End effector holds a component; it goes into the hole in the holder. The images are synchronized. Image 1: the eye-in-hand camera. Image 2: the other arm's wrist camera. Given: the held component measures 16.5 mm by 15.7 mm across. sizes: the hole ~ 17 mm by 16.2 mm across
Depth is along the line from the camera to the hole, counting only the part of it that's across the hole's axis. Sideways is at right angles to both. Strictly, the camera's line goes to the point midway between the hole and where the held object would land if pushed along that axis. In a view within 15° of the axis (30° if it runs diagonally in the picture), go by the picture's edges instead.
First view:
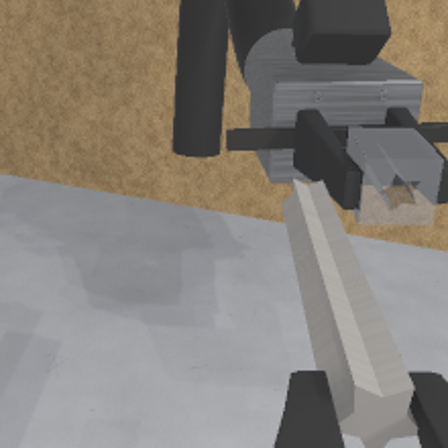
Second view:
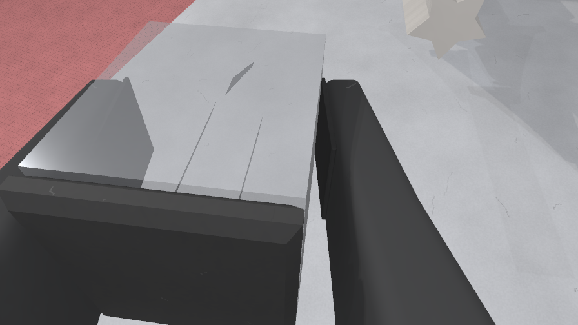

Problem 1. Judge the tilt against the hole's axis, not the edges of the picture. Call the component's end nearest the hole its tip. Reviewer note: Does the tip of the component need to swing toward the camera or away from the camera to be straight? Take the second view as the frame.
The tip needs to swing 5° toward the camera.
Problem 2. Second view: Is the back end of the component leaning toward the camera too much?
Yes
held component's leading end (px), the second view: [449, 24]
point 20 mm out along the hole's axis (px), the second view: [261, 48]
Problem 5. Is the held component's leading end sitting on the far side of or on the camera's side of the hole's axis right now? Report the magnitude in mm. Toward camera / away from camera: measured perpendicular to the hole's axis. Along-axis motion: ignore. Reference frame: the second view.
camera's side, 3 mm
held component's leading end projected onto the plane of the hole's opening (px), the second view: [473, 81]
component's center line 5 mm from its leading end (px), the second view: [446, 12]
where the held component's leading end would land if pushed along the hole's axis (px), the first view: [298, 172]
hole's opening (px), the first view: [400, 192]
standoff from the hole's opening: 21 mm
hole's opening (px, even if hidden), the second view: [242, 99]
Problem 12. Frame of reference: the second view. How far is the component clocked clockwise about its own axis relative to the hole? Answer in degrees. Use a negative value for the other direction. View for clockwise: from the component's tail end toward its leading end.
-15
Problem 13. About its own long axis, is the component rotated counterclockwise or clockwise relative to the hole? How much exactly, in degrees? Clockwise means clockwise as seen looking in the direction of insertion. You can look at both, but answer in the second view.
counterclockwise, 15°
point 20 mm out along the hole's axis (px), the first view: [416, 218]
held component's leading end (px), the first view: [305, 198]
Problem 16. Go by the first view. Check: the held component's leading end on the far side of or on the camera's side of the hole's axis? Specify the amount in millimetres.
camera's side, 26 mm
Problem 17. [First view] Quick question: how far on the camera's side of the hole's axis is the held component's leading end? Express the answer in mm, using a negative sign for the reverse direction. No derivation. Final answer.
26
